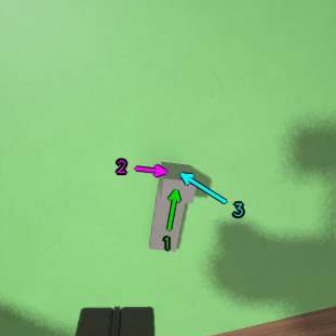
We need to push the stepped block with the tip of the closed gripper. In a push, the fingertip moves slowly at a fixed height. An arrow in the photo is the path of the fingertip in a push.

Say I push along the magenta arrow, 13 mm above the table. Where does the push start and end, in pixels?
From (136, 168) to (164, 171)

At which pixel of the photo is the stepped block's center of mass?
(171, 199)

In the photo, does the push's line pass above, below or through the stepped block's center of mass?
Above it

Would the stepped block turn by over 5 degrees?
Yes.
